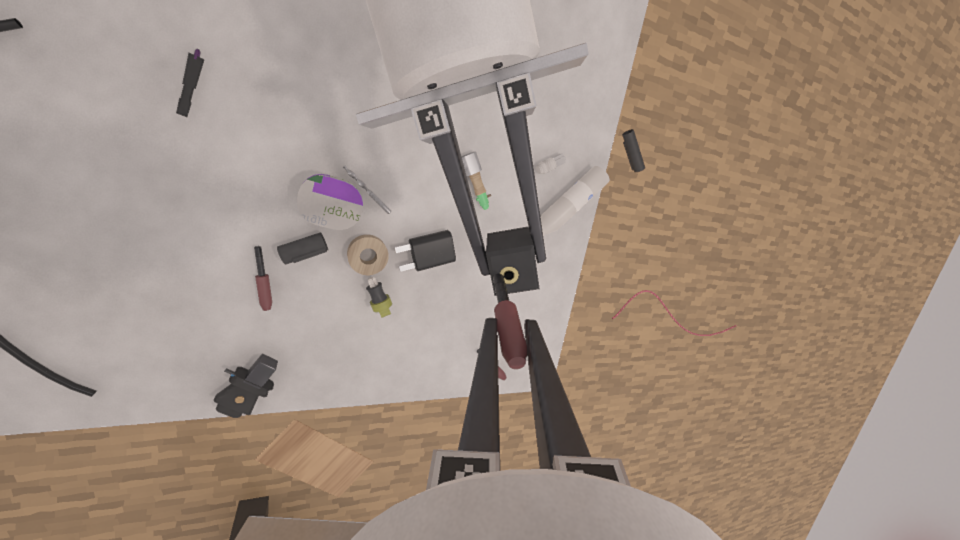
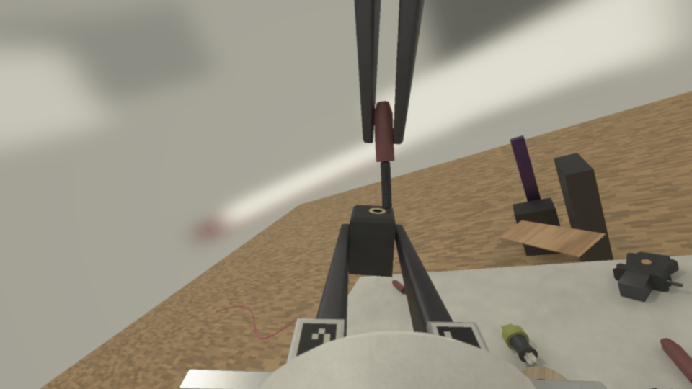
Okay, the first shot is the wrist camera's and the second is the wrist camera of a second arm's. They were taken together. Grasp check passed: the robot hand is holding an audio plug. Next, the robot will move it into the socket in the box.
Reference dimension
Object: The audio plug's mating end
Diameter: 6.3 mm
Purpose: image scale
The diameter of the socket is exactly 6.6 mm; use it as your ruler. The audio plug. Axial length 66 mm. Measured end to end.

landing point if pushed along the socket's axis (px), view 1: [498, 275]
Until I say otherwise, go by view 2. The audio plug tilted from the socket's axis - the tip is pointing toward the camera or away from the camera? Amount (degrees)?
toward, 10.0 degrees
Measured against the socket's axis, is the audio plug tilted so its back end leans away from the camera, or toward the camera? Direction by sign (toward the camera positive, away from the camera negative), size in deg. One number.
-10.0
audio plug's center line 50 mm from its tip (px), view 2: [383, 129]
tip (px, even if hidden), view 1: [498, 277]
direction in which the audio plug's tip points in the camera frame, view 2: [0.05, 0.99, 0.09]
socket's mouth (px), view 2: [377, 210]
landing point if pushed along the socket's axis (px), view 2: [386, 211]
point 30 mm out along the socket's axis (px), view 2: [379, 165]
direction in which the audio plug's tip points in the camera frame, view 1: [-0.08, -0.54, 0.84]
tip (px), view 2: [387, 208]
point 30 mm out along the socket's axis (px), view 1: [511, 299]
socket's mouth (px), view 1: [509, 275]
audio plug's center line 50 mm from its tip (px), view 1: [511, 336]
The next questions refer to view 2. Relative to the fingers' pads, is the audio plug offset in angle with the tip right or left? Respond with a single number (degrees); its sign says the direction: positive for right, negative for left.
6.9
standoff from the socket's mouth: 2.2 mm
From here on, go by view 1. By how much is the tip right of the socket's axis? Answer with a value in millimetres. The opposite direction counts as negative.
-6.3
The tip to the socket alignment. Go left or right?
right
